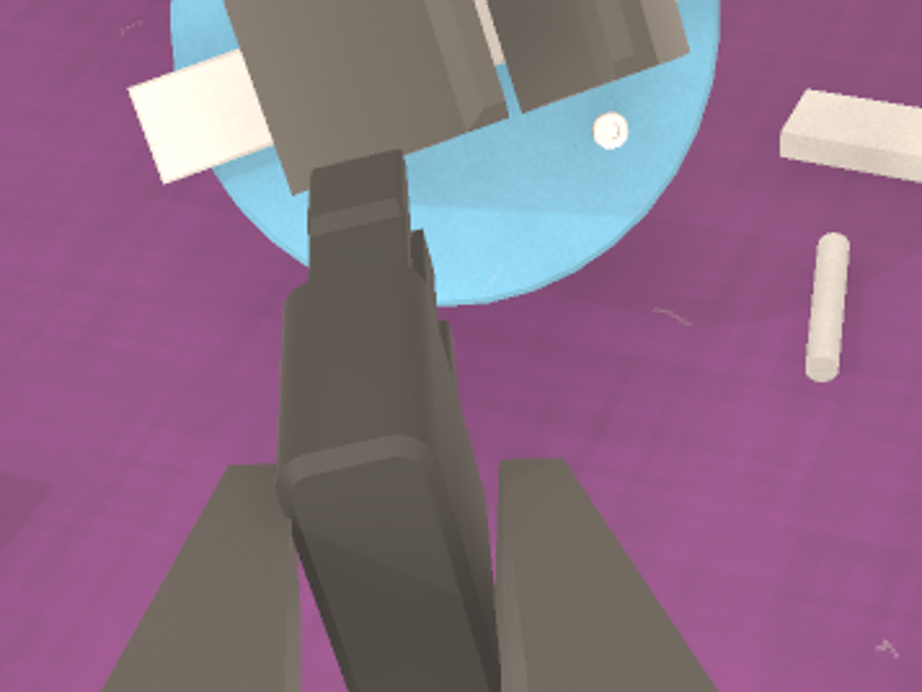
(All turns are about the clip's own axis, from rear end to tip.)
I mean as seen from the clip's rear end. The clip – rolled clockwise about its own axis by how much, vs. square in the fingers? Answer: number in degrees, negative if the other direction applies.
-14
